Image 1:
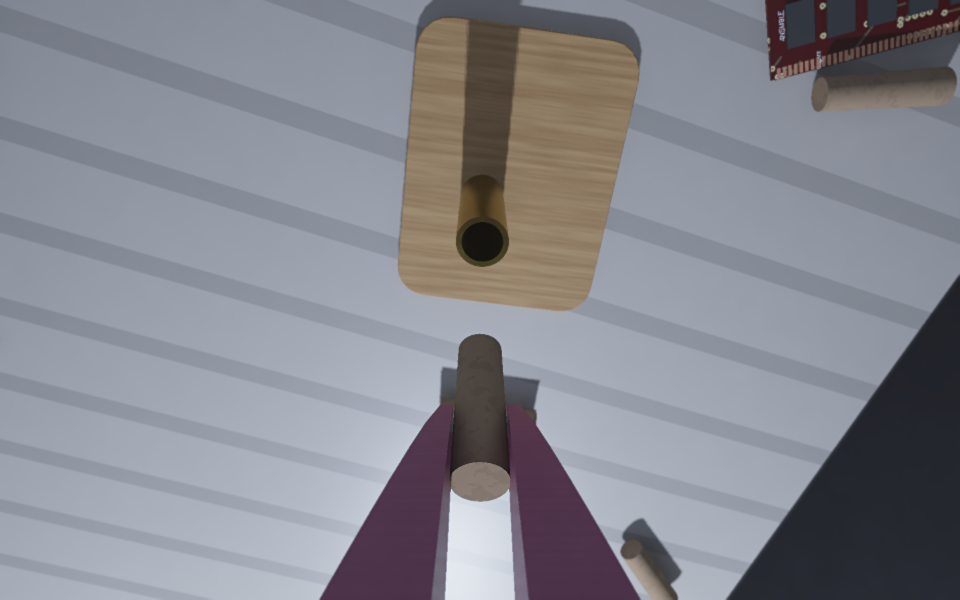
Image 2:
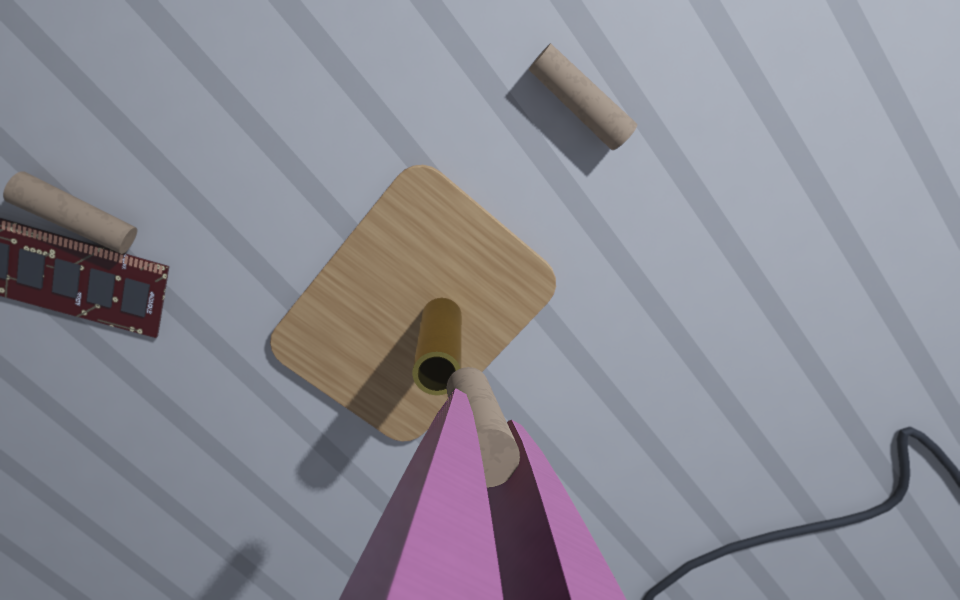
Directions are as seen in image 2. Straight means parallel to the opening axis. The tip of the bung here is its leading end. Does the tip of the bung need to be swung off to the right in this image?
Yes.

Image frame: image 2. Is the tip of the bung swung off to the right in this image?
No.

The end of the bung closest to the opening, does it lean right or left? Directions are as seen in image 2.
It leans left.

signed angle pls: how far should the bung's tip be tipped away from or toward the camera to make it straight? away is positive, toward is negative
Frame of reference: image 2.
-8.8°

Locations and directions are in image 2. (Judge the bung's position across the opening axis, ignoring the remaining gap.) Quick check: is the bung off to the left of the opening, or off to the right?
It's off to the right.

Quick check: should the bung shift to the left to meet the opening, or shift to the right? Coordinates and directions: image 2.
It should shift to the left.

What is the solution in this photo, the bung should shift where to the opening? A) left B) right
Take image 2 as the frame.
A

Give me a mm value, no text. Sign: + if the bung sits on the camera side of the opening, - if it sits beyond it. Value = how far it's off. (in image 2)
15
